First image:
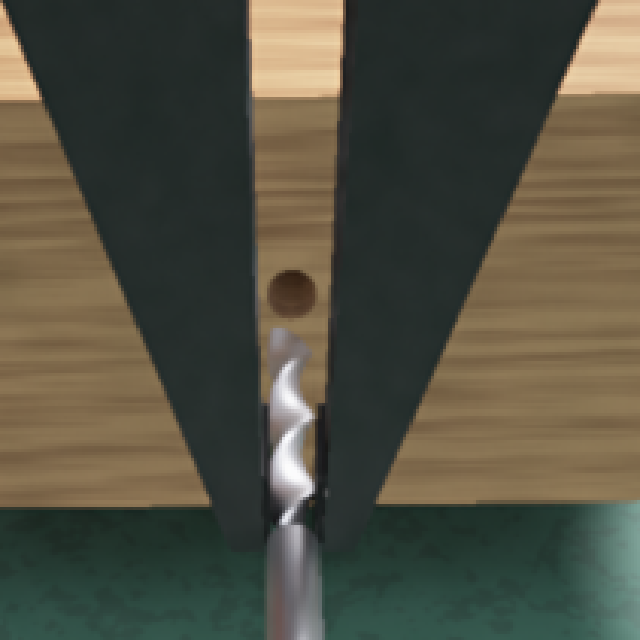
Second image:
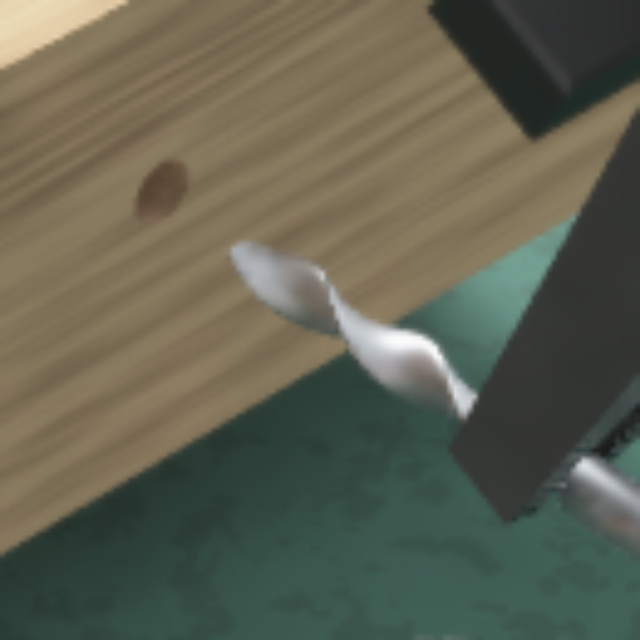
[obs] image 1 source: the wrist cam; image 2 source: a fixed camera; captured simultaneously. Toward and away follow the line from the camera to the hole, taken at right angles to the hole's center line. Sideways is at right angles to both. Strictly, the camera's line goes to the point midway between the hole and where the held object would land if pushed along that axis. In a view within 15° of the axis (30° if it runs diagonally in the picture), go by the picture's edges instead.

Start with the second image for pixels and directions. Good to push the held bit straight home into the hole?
Yes. It's lined up and straight, so guide it straight in.
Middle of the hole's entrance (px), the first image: (292, 294)
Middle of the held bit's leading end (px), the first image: (289, 341)
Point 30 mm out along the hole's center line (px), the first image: (295, 455)
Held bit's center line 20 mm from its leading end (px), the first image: (291, 453)
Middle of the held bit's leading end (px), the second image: (247, 254)
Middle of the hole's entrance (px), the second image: (162, 191)
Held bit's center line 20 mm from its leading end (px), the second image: (440, 386)
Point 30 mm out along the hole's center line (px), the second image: (447, 386)
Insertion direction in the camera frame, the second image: [-0.68, -0.45, 0.57]
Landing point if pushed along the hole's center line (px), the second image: (158, 193)
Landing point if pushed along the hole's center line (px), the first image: (288, 294)
